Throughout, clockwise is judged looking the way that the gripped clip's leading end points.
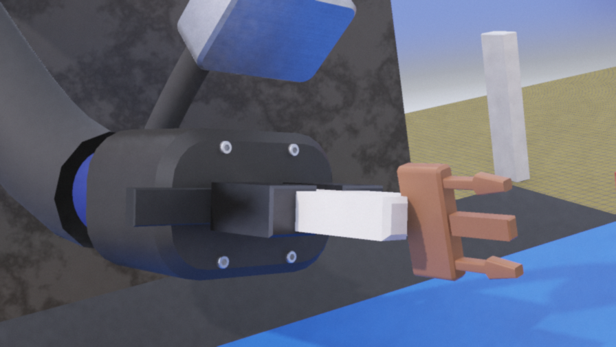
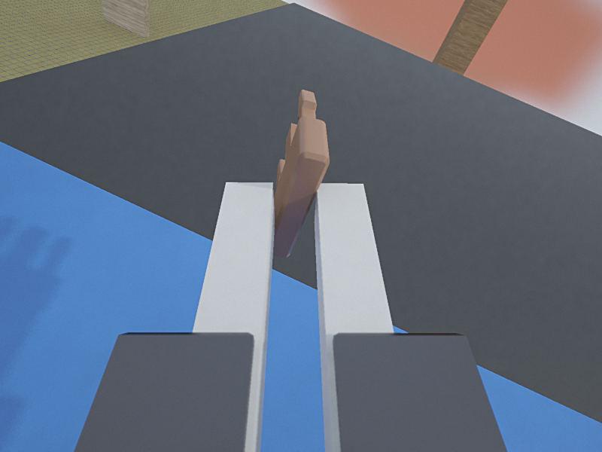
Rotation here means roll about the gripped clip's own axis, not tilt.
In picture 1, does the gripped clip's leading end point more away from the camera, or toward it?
Toward
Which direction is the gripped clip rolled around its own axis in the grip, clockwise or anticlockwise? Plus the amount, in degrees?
16° clockwise
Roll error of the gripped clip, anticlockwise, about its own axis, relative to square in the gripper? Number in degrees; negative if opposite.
-16
